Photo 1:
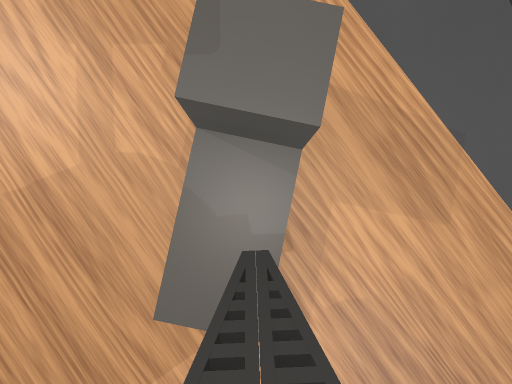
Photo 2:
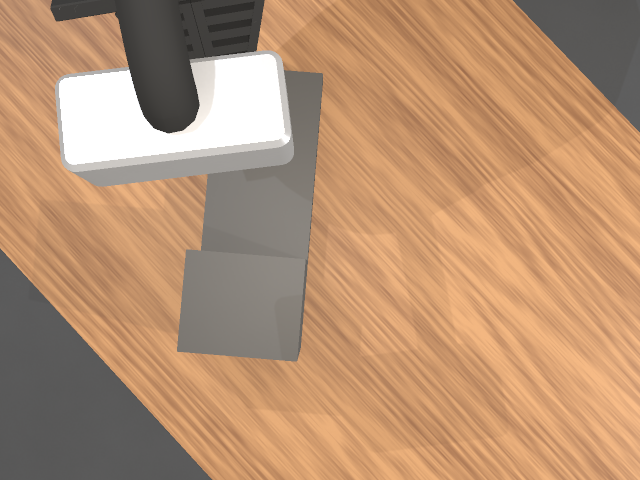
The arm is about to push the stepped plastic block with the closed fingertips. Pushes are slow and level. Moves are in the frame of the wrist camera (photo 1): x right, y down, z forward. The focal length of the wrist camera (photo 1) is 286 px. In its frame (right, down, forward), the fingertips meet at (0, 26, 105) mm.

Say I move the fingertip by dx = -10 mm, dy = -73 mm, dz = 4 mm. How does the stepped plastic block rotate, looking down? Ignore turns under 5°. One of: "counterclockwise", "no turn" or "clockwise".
no turn

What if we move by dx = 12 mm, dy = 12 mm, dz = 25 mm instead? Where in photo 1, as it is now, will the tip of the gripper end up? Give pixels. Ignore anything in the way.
(281, 273)

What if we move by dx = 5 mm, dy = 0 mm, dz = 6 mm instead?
(269, 258)
